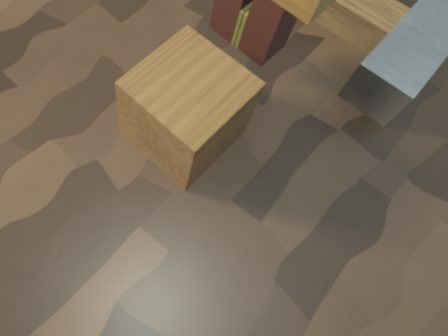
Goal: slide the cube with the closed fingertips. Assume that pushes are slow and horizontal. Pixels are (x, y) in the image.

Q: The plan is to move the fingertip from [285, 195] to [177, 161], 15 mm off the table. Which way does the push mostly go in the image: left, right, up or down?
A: left

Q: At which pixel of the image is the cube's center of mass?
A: [186, 109]

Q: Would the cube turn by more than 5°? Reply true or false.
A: true
